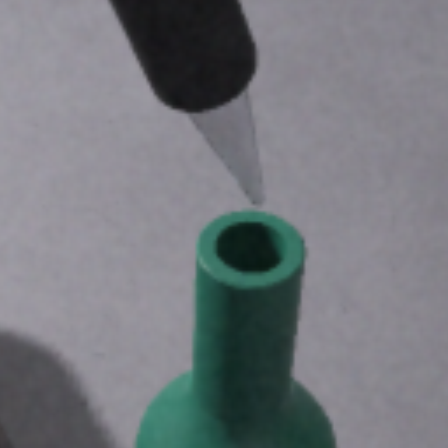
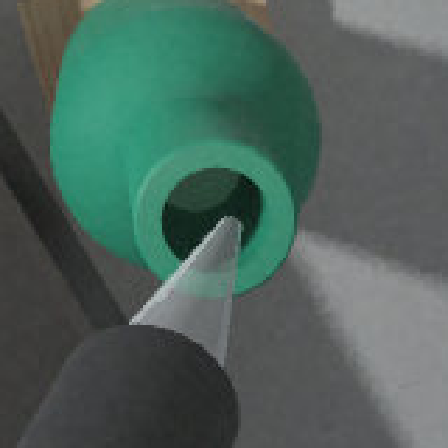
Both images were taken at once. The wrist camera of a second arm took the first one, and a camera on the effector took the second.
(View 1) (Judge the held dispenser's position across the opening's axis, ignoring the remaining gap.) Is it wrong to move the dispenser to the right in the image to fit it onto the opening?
Yes
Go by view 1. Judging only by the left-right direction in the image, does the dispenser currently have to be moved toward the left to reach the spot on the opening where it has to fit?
Yes
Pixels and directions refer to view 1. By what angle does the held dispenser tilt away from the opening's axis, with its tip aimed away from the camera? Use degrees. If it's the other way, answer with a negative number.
15
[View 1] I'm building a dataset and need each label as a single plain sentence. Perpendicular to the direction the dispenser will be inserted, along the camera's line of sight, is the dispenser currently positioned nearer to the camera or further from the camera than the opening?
It is positioned further from the camera.
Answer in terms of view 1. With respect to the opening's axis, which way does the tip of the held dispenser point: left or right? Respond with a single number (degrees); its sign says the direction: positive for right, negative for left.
15
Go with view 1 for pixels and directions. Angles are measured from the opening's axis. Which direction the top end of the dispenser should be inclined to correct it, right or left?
It should be inclined to the right.
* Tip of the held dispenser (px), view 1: (259, 201)
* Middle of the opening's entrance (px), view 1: (251, 247)
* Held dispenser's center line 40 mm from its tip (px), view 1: (189, 33)
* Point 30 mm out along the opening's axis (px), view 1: (262, 93)
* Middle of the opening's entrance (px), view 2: (215, 220)
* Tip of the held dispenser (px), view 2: (230, 226)
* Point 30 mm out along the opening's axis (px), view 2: (244, 294)
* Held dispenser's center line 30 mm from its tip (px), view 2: (157, 384)
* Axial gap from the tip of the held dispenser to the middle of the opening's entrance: 8.5 mm
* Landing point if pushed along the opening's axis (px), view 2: (223, 208)
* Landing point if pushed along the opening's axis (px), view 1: (256, 241)
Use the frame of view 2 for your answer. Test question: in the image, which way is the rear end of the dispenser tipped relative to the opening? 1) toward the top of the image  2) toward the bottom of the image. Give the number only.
2
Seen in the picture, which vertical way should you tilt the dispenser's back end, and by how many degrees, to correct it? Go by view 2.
Up, 14°
